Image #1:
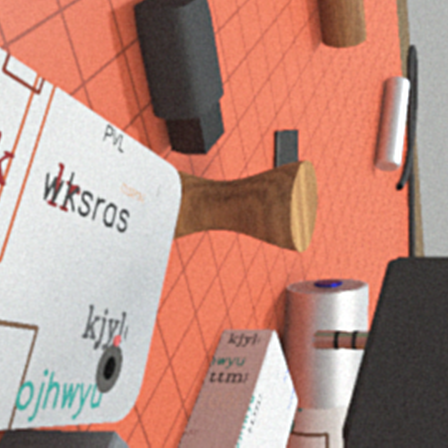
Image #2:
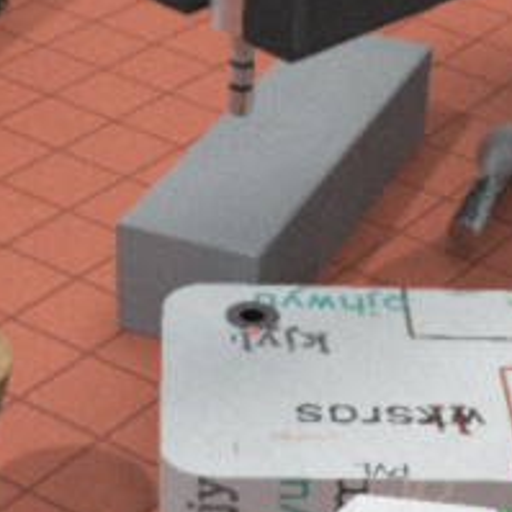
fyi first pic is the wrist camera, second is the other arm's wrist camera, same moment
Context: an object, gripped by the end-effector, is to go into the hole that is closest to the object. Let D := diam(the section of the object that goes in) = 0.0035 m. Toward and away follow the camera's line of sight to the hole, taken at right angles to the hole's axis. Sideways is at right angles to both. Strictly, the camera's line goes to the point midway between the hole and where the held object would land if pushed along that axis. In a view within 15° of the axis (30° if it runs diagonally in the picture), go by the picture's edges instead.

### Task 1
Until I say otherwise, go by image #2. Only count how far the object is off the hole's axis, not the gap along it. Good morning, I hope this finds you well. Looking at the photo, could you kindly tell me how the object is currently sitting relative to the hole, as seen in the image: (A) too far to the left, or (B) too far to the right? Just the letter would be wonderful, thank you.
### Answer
A
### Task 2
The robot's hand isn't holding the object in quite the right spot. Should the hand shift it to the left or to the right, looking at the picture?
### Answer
It should shift it to the right.
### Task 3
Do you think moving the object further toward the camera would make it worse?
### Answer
Yes
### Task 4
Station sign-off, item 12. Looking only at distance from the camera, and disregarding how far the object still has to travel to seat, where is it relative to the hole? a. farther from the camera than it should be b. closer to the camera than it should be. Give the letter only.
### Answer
b
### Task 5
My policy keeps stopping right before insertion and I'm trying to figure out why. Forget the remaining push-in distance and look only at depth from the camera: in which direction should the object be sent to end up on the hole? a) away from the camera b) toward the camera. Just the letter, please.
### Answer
a
